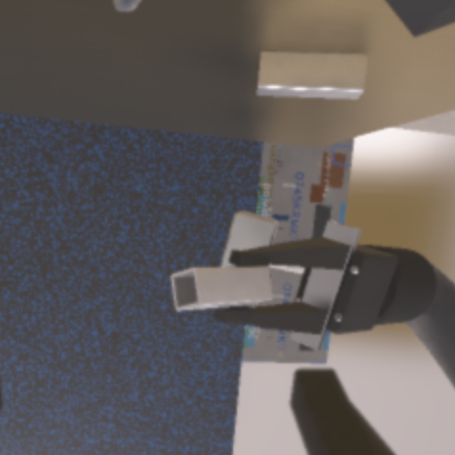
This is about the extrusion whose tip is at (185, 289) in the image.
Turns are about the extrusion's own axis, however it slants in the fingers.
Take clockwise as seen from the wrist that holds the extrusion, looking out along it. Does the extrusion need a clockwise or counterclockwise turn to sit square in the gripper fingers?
counterclockwise

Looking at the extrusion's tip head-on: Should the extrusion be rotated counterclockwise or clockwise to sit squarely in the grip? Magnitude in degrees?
clockwise, 29°

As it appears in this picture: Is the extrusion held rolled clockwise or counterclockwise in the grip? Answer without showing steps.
counterclockwise

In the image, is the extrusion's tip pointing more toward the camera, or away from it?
toward
